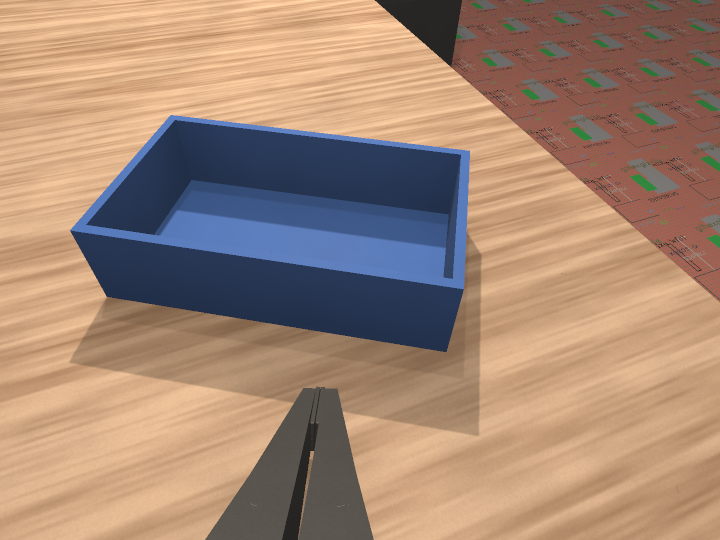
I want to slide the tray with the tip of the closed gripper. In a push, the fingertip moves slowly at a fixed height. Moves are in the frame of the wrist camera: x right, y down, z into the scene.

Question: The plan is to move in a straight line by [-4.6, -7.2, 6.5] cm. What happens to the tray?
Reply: It slides, and turns clockwise by about 30° (seen from above).
